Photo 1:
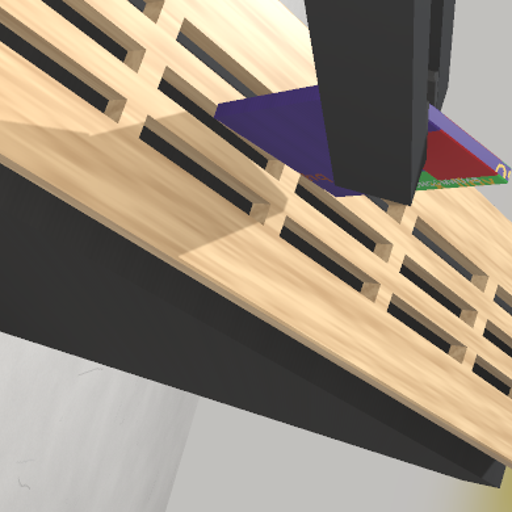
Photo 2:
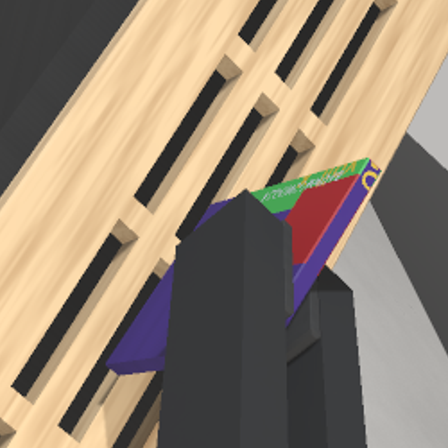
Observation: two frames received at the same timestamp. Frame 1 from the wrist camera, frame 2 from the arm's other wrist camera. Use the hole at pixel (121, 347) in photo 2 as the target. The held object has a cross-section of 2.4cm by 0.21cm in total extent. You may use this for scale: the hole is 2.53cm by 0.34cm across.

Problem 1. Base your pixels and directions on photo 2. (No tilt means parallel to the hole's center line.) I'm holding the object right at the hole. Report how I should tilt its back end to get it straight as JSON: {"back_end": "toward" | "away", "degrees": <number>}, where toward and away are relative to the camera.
{"back_end": "away", "degrees": 7}
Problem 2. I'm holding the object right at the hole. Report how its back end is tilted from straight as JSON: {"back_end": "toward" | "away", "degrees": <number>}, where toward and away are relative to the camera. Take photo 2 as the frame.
{"back_end": "toward", "degrees": 7}
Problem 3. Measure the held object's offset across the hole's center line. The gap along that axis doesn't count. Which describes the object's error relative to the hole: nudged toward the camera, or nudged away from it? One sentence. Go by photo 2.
It's nudged away from the camera.
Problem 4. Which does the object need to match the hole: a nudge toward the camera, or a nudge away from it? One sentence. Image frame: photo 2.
It needs a nudge toward the camera.
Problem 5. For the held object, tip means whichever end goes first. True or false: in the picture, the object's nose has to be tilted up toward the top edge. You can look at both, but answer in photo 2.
False
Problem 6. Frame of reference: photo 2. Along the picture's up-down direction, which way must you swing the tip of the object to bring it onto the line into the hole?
Downward
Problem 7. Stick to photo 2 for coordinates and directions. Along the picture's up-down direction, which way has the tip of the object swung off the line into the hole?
Upward
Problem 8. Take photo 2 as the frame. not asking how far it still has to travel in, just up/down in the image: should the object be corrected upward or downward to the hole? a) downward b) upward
a
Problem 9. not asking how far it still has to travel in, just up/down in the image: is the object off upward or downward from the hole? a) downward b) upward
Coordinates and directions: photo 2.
b
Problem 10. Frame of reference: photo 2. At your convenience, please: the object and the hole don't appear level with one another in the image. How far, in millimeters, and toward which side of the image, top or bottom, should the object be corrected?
Toward the bottom, 5.0 mm
